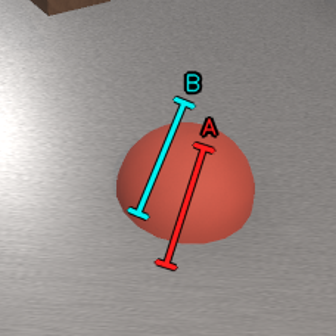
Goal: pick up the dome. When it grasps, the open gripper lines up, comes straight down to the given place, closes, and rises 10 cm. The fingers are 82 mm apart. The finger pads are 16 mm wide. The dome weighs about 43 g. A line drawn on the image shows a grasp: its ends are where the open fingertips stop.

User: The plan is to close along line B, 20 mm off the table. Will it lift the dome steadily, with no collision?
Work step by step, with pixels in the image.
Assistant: Open fingertips: [138, 213] and [184, 102]
Way in: clear.
The fingers overlap it by 12 mm from their tips.
They meet a corner or a slope.
That's too steep for friction to hold.
Answer: No
